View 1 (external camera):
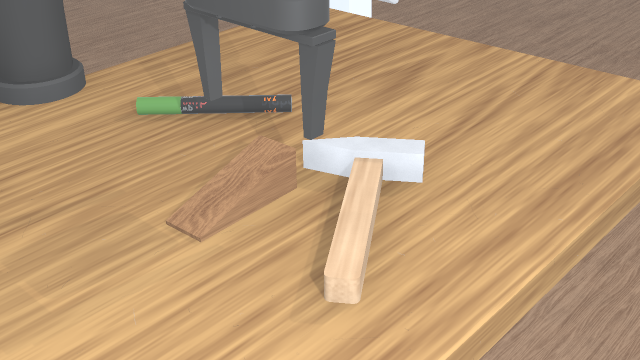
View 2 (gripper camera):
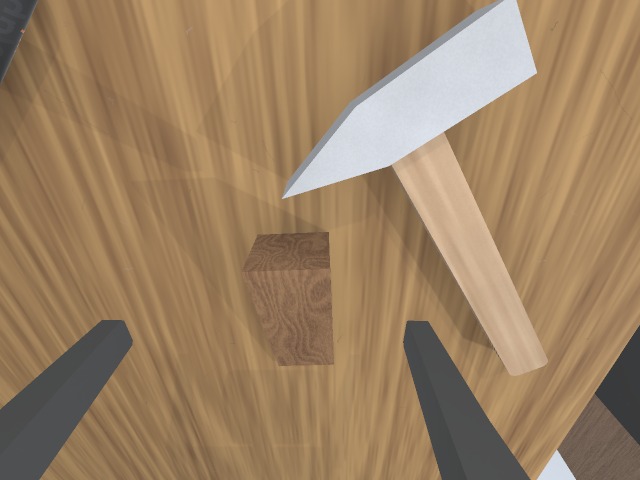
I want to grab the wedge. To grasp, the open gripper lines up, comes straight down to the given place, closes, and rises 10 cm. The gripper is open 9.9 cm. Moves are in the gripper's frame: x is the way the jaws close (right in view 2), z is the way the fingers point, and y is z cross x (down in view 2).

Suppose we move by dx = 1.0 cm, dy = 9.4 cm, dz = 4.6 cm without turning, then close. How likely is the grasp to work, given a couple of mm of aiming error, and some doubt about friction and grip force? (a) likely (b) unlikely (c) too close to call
b

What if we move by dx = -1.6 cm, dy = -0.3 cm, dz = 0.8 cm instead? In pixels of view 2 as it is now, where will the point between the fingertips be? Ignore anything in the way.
(224, 309)

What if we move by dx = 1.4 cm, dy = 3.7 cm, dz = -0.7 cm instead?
(307, 410)

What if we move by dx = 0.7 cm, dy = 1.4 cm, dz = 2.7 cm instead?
(293, 309)

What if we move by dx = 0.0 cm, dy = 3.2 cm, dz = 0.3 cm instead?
(274, 381)

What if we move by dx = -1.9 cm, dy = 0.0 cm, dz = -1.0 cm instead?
(203, 354)

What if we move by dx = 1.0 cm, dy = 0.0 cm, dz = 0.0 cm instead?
(293, 331)

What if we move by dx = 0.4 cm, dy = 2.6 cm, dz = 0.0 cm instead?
(282, 378)
